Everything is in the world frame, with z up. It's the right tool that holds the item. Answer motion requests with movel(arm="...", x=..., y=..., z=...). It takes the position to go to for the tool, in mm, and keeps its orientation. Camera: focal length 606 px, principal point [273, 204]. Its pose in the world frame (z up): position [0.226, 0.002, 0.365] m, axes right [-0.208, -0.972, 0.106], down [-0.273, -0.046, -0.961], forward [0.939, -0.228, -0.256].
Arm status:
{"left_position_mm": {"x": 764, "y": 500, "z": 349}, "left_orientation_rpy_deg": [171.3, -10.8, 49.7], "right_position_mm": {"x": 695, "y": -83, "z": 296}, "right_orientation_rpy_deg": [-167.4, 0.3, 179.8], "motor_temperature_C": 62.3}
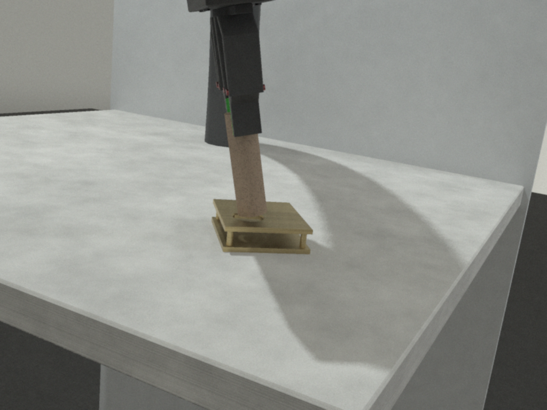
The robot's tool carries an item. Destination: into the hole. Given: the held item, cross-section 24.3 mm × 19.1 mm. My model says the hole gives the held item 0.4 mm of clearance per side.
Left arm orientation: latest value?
[171.3, -10.8, 49.7]
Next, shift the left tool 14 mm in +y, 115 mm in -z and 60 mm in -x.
movel(arm="left", x=704, y=514, z=234)
